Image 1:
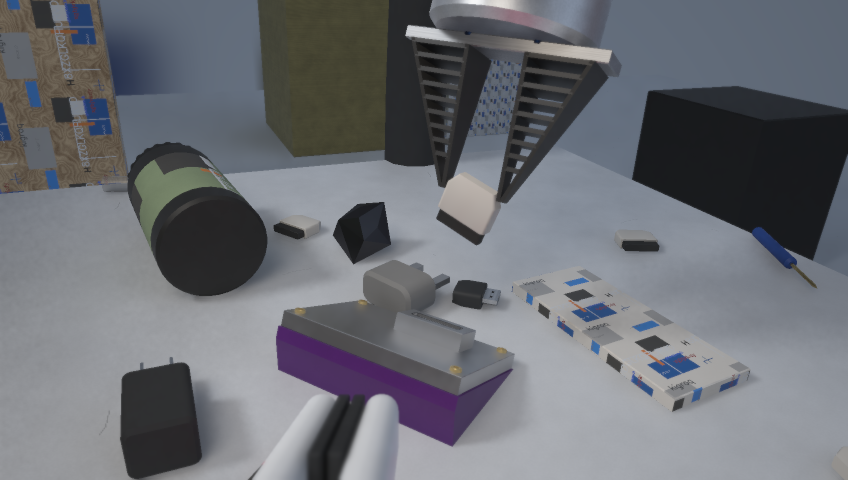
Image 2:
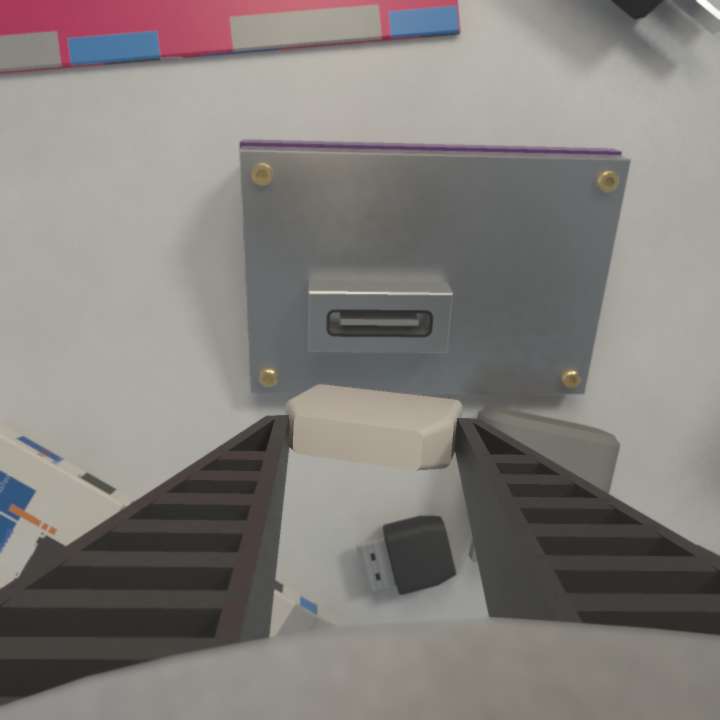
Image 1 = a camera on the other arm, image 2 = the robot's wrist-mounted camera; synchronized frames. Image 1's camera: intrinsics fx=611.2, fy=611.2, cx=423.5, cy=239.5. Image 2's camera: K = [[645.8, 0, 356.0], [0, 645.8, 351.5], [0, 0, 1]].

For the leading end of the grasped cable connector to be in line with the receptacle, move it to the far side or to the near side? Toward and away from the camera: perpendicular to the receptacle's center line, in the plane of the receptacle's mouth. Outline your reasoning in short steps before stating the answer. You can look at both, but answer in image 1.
Image 1: leading end at [458, 230], receptacle at [436, 320]
Image 2: leading end at [392, 405], receptacle at [379, 323]
Let g be the gap along the axis, d the offset away from image 1's camera, and s the offset to the right in image 1
s ≈ 0.4 mm
In image 1 it looks 45.0 mm out along the axis: 0.98 g + 0.22 d = 45.0
In image 2 it looks 16.0 mm out along the axis: 0.38 g + 0.91 d + 0.17 s = 16.0
Solving: g = 46.3 mm, d = -1.8 mm
So: far side
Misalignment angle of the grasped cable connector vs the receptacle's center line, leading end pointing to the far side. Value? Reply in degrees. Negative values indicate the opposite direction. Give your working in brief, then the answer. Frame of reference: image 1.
If it were straight, the grasped cable connector would be seen about 86° from end-on
It's seen about 64° from end-on
Its tail end leans 86 - 64 = 22° to the near side, so its leading end points to the far side
So: 22
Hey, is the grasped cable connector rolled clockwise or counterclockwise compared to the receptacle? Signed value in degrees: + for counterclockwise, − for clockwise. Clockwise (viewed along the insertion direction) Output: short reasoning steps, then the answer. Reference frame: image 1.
Across its leading end, its midline runs from [437, 217] to [479, 244]
Matched to the receptacle, that would run from [437, 217] to [479, 244]
So it's rolled about 0°
So: 0
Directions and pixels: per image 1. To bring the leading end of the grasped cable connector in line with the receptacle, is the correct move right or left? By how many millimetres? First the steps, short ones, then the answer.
Leading end at [458, 230], receptacle at [436, 320]
Gap along the axis ≈ 46.6 mm
Pushed straight in, it lands at [437, 322]
Its miss has a component of 0.9 px right
Scale that way ≈ 2.01 px/mm
Offset = 0.9 / 2.01 = 0.4 mm
So: 0.4 mm left
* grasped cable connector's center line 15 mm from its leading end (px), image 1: [469, 205]
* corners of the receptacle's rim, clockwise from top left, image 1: [411, 313], [417, 312], [462, 328], [457, 329]
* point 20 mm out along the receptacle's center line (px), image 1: [445, 282]
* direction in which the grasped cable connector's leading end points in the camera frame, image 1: [-0.34, 0.82, 0.47]
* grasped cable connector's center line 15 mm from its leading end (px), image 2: [374, 424]
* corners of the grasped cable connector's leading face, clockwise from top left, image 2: [330, 384], [460, 399], [458, 427], [328, 411]
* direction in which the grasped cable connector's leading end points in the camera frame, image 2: [0.26, -0.13, 0.96]
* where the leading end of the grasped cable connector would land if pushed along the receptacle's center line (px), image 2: [375, 317]
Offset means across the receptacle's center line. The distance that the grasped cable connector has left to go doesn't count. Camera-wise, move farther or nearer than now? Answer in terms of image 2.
Farther
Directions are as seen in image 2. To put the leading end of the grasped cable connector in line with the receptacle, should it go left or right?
right
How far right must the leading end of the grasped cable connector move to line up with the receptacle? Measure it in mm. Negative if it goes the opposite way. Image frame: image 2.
0.8
